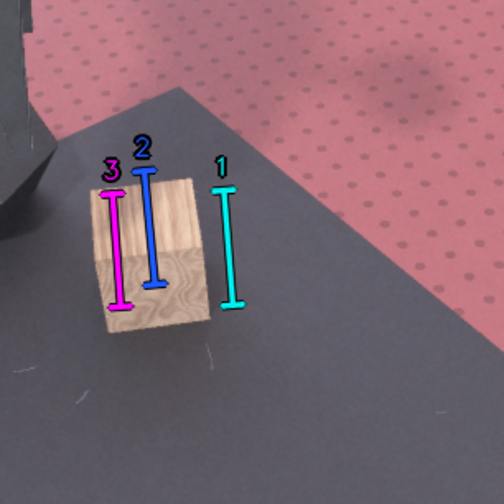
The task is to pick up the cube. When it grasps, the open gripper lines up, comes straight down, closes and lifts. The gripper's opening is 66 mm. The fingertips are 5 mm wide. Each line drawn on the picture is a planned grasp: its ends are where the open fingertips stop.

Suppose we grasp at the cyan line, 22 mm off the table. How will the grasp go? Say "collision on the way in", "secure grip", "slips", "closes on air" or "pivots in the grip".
closes on air
